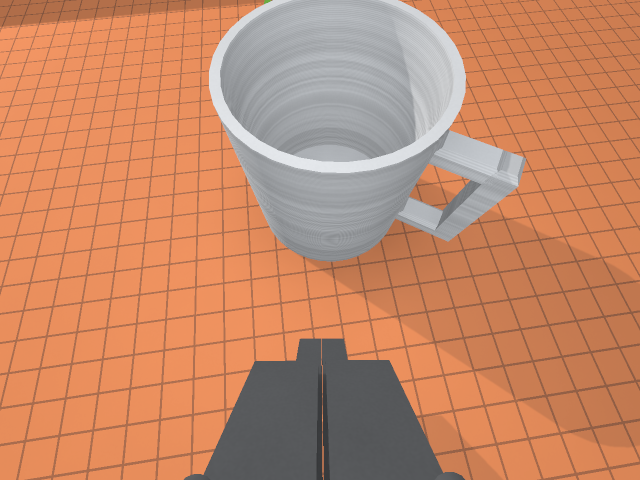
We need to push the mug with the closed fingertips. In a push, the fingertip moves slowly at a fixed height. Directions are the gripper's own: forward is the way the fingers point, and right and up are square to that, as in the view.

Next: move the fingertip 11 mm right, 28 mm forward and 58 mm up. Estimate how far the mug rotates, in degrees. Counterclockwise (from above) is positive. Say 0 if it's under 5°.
0

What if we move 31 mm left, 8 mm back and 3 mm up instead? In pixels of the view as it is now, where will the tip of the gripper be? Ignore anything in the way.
[236, 354]
